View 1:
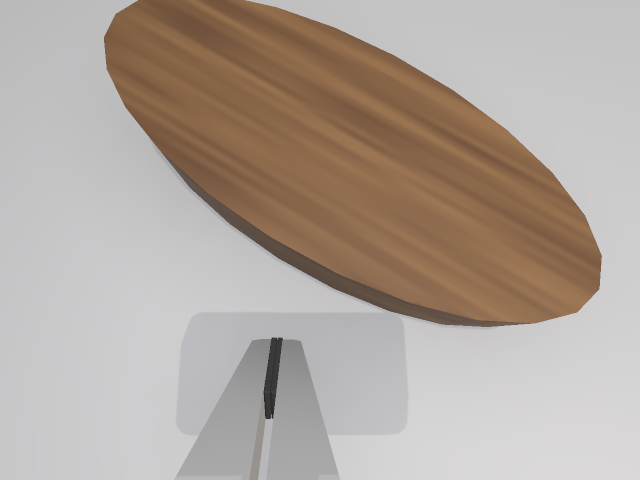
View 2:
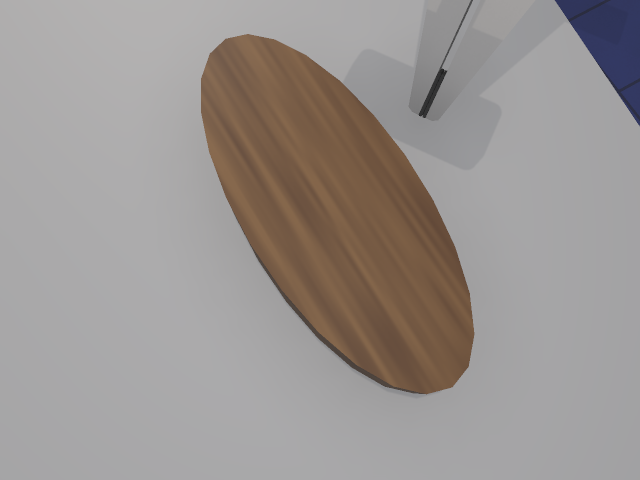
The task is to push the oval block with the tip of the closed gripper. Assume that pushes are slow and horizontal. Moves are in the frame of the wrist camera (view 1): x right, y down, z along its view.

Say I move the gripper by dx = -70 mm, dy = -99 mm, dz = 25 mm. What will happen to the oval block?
It slides along with almost no turn.
